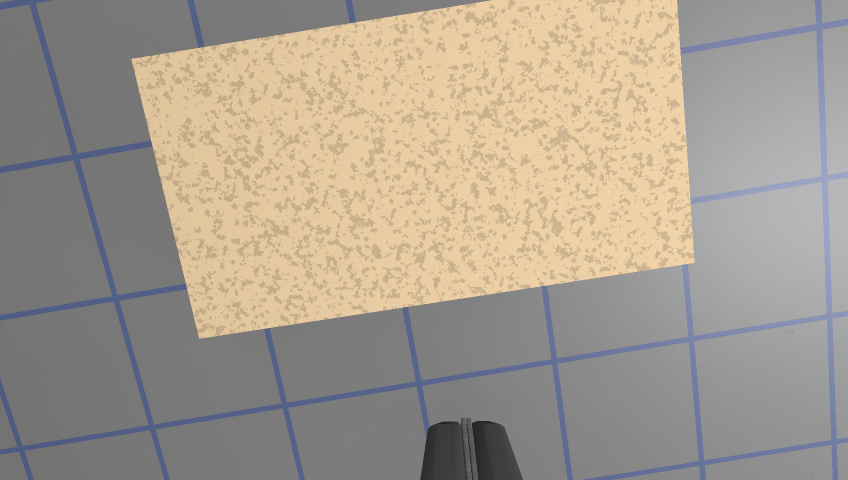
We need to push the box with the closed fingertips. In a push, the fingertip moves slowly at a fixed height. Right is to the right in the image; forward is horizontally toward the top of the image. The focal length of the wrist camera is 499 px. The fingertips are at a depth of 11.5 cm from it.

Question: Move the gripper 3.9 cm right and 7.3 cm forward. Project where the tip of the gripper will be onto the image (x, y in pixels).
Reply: (659, 109)

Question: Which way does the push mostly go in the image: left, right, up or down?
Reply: up

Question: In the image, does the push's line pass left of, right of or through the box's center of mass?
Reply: Right of it

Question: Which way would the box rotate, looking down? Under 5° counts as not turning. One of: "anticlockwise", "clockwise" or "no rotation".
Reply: anticlockwise
